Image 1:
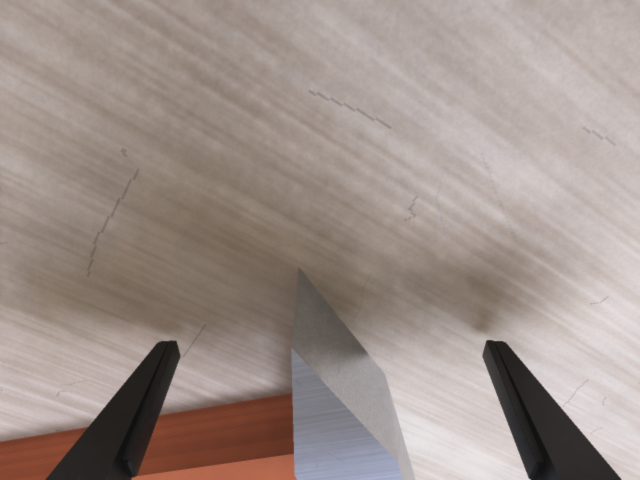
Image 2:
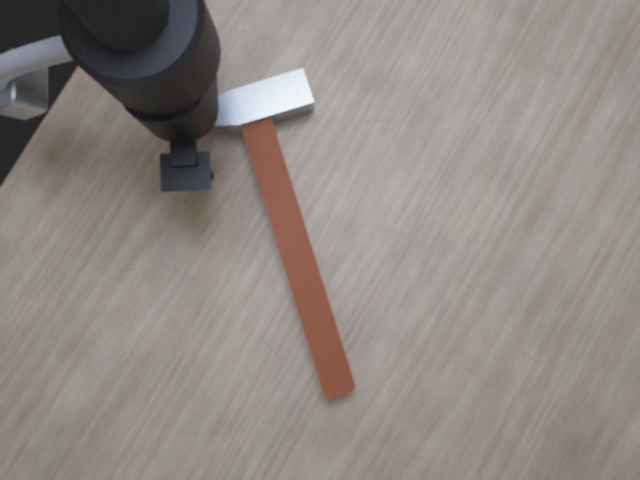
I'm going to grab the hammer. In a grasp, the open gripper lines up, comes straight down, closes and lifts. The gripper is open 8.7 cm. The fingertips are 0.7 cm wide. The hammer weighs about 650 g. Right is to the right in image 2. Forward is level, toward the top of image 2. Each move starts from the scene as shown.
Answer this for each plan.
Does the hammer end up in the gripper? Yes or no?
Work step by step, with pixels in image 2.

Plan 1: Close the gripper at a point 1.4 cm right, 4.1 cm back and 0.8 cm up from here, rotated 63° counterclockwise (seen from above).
Open fingertips: (173, 147) and (270, 190)
Their height above the table: 1.6 cm
Way in: a finger hits the hammer at (271, 185).
Answer: No

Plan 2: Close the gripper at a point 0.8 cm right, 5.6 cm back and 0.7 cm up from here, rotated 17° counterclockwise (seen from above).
Open fingertips: (197, 137) and (232, 236)
Their height above the table: 1.4 cm
Way in: a finger hits the hammer at (195, 125).
Answer: No
